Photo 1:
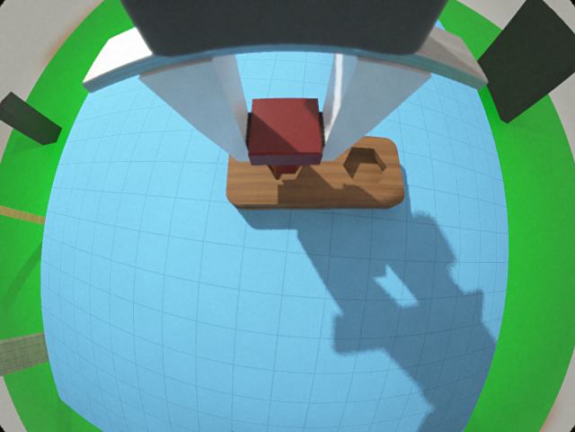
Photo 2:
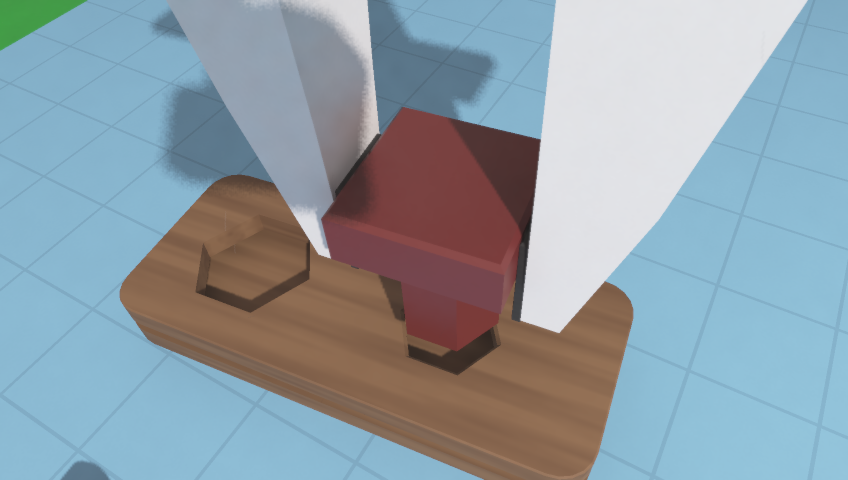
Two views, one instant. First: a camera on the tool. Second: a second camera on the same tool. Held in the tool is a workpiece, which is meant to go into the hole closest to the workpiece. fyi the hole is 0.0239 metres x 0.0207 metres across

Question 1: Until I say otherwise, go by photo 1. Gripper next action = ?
It's lined up and straight, so guide it straight in.
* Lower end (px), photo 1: [285, 159]
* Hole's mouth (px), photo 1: [285, 164]
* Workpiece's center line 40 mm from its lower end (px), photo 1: [285, 123]
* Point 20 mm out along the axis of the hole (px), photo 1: [285, 151]
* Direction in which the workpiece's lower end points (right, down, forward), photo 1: [-0.01, 0.18, 0.98]
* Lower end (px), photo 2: [449, 306]
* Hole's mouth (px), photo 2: [449, 326]
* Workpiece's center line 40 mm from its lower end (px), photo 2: [446, 178]
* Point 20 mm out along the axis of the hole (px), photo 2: [448, 275]
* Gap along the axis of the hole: 9 mm
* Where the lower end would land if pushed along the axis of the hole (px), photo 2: [449, 327]
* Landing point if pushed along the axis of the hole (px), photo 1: [285, 164]
